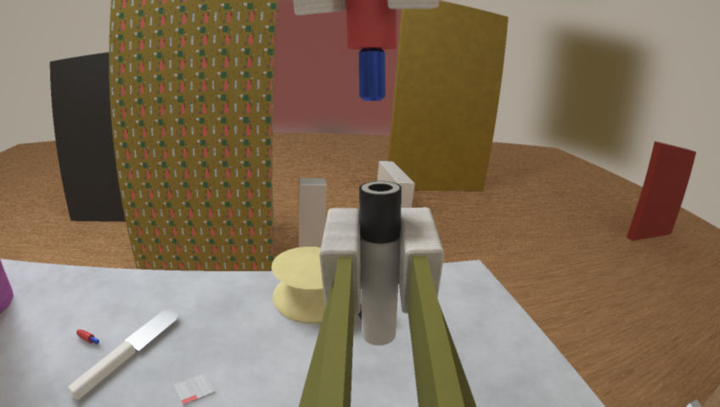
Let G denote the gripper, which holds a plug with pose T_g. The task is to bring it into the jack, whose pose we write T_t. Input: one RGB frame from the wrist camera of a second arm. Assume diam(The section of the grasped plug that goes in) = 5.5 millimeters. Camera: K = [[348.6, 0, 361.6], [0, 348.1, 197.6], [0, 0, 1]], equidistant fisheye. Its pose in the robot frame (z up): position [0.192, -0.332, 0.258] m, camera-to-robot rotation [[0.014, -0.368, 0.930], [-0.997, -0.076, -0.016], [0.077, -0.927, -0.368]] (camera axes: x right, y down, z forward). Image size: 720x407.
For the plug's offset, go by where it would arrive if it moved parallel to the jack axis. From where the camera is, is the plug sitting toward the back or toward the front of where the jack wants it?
front

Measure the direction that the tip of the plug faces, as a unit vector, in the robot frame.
[-0.02, -0.09, -1.00]

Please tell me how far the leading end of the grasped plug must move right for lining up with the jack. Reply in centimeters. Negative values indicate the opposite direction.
0.17

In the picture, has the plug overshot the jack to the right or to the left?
It has overshot to the left.

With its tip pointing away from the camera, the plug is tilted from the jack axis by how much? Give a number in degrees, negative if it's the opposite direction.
0

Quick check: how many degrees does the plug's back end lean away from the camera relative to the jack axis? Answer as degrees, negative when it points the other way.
0

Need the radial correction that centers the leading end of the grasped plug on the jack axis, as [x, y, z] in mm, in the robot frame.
[2.4, -1.7, 0.1]

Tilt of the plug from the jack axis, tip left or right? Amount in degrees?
0°
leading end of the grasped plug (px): (372, 100)
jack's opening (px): (380, 187)
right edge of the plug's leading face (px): (381, 100)
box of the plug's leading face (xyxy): [363, 99, 381, 101]
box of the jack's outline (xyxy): [368, 183, 392, 191]
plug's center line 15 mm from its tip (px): (371, 29)
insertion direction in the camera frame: [0.01, 0.94, 0.35]
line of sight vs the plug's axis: 85°
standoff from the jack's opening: 2.02 cm
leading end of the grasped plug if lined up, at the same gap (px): (380, 99)
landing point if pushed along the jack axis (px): (373, 191)
